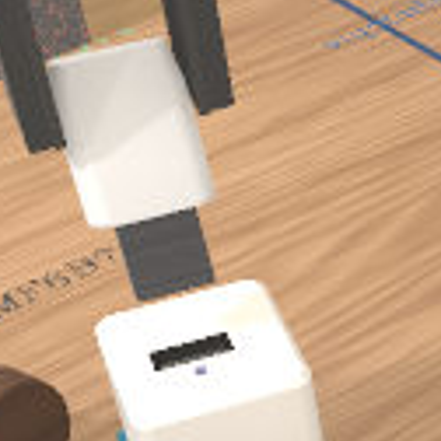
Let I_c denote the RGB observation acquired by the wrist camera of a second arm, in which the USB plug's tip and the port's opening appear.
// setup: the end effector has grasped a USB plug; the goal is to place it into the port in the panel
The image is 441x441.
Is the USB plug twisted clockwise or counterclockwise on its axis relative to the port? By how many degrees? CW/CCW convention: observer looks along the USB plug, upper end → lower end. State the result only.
0°
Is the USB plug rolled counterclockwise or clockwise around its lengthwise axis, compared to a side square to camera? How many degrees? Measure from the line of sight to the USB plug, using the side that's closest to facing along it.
counterclockwise, 5°
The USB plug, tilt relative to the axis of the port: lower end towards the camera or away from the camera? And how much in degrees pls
towards, 21°
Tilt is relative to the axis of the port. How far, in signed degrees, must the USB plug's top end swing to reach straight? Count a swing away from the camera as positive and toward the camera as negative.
-21°
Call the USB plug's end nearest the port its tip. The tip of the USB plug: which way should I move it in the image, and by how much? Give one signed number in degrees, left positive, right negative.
2°
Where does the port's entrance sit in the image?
[191, 351]
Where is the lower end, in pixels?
[175, 289]
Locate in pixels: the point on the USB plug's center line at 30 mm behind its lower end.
[116, 87]
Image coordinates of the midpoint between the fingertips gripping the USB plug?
[123, 107]
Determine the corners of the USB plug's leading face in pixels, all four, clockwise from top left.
[134, 296], [211, 276], [217, 282], [138, 303]
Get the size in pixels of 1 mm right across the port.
6.6
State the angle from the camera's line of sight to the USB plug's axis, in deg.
76°
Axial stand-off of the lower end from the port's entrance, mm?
10.9 mm
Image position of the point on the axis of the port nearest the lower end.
[177, 294]
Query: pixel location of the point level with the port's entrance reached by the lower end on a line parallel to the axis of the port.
[189, 347]
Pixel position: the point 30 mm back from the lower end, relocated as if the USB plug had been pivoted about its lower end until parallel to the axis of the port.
[131, 110]
